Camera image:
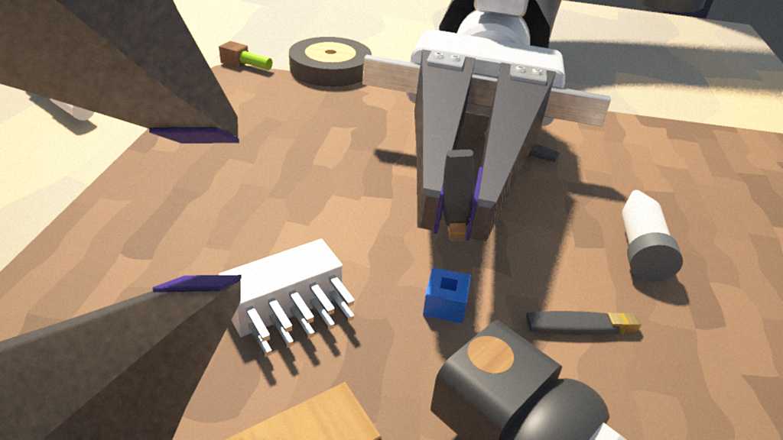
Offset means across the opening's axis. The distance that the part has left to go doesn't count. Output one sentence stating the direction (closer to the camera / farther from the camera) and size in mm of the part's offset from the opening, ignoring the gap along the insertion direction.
The part is 6 mm farther from the camera.
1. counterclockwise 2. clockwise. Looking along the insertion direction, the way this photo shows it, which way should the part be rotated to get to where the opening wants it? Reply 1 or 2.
2
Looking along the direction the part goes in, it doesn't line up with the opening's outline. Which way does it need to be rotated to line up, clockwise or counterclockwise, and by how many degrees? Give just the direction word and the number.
clockwise 12
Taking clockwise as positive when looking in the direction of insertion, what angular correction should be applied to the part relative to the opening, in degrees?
12°
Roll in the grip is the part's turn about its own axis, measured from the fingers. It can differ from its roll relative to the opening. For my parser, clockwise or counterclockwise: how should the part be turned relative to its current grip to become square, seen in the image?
clockwise
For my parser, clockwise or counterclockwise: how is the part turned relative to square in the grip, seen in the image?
counterclockwise
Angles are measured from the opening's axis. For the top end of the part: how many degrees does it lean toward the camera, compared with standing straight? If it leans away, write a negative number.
+13°
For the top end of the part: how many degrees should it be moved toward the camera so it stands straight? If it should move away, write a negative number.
-13°
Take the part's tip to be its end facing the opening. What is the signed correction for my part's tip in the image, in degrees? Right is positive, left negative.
-5°
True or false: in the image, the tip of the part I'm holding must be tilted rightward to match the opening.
False
